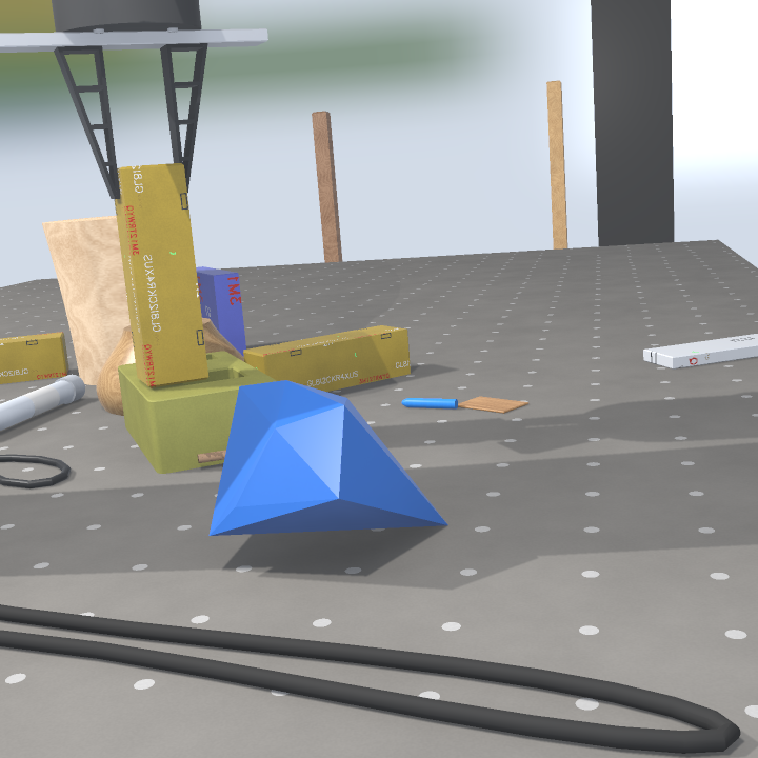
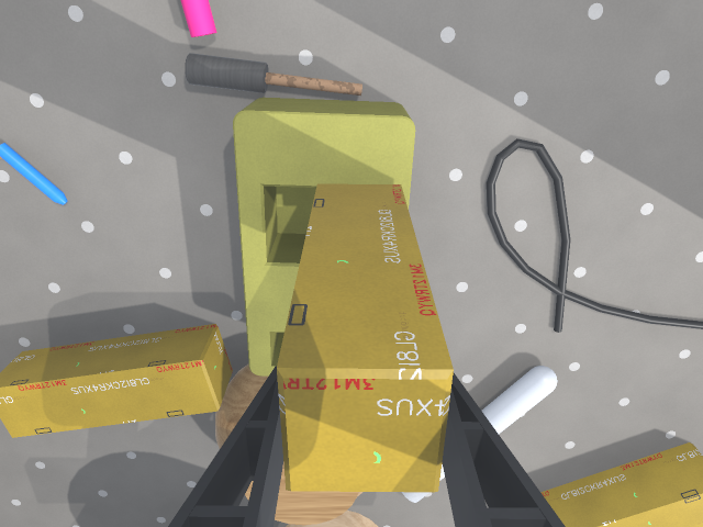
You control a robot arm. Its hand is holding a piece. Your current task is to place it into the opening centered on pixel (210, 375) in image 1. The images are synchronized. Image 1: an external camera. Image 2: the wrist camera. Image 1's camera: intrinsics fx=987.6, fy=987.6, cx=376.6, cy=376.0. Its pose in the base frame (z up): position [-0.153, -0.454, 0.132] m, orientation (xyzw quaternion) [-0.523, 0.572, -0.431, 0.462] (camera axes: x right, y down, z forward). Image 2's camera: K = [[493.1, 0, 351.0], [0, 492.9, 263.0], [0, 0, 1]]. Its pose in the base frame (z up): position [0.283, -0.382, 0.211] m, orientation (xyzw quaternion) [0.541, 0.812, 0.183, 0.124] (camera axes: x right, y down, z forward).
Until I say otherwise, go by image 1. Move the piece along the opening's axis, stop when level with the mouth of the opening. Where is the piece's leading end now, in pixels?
(173, 382)
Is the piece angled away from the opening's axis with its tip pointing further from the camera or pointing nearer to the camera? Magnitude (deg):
nearer, 0.9°
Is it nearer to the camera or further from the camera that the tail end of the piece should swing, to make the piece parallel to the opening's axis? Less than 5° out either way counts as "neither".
neither
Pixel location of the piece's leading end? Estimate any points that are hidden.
(172, 379)
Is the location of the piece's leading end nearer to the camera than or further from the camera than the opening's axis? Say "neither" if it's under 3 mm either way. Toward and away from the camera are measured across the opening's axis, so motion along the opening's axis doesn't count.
nearer
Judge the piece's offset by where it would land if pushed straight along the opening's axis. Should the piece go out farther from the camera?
Yes
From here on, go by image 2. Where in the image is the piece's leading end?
(358, 222)
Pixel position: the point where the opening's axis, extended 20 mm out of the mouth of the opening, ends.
(300, 249)
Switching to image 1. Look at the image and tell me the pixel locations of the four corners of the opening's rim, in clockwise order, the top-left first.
(174, 375), (232, 366), (246, 375), (186, 384)
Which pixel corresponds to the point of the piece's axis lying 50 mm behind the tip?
(160, 281)
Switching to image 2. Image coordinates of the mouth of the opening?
(305, 227)
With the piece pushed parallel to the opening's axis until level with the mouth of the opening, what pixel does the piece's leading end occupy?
(358, 220)
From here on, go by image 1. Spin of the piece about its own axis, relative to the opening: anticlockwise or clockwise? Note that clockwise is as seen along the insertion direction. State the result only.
anticlockwise
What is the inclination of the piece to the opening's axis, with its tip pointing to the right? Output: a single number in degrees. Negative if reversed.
0.1
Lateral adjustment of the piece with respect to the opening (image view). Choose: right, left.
Right
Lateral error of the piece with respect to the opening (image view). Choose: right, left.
Left
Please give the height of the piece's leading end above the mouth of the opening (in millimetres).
1.4 mm
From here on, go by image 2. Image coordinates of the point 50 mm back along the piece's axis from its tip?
(360, 287)
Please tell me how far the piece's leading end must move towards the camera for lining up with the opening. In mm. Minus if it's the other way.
-5.2
